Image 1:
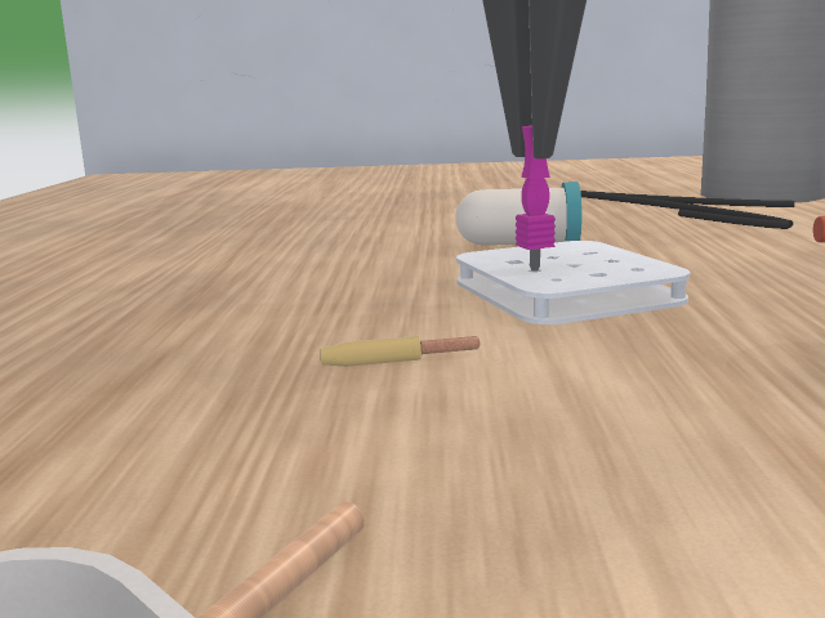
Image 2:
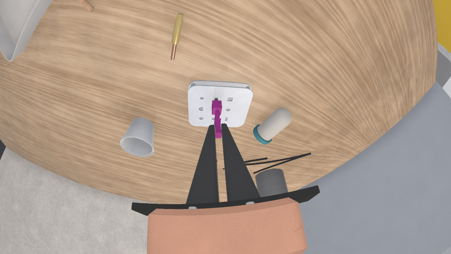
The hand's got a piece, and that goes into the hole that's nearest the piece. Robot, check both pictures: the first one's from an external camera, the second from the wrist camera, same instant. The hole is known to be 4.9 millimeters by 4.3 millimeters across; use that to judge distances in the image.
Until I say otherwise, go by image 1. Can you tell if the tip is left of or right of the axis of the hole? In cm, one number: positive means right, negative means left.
0.01

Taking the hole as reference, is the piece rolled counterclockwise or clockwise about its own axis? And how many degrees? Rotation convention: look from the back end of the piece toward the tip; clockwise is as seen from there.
Unclear from this view: probably between 15 degrees clockwise and 33 degrees counterclockwise. A closer look or another angle would help.

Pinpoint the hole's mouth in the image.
[534, 270]

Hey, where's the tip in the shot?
[534, 270]

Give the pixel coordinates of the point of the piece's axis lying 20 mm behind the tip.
[535, 215]

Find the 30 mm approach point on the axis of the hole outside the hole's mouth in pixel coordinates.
[535, 188]

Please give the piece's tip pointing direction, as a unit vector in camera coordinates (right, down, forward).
[0.03, 0.96, 0.27]

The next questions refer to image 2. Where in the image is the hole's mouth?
[216, 98]

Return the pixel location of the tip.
[216, 98]

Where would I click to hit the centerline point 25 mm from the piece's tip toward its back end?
[217, 114]

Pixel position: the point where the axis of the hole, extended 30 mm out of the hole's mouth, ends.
[217, 118]

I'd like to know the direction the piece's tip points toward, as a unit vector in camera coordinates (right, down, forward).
[-0.08, -0.77, 0.64]

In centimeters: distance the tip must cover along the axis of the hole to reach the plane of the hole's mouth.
0.02 cm

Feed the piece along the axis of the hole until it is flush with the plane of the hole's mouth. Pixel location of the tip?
[216, 98]

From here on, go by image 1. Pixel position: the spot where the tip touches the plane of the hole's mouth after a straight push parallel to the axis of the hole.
[534, 270]
